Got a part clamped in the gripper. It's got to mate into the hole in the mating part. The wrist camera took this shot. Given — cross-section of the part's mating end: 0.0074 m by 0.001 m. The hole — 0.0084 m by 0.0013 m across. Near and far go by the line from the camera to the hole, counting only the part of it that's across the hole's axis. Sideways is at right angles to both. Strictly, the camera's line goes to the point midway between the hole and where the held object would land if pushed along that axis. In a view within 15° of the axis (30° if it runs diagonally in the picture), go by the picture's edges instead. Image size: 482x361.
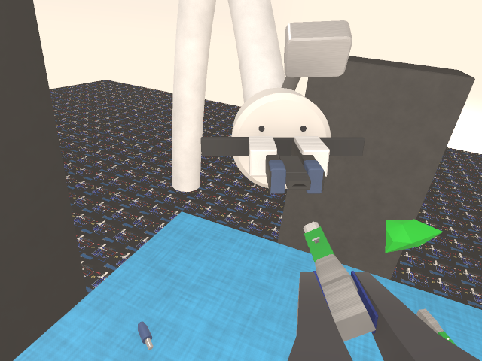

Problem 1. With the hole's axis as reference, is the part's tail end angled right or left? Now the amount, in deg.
right, 1°
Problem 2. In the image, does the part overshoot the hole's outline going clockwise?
No.
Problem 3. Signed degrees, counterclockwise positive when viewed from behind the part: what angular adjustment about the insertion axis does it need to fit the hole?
-27
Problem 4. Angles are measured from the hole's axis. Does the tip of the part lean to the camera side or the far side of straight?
It leans to the far side, by 2°.
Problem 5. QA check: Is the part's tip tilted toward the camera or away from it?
The tip is tilted 2° away from the camera.
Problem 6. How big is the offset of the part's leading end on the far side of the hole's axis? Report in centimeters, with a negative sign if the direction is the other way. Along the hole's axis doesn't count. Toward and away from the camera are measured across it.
0.63
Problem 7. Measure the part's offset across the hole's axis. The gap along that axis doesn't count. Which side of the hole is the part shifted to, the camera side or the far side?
The far side, 6.3 mm.
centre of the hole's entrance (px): (299, 185)
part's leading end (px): (309, 224)
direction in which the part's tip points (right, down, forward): [0.00, -0.34, 0.94]
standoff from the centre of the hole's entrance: 3.22 cm
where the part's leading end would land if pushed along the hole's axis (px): (298, 196)
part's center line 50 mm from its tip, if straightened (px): (339, 299)
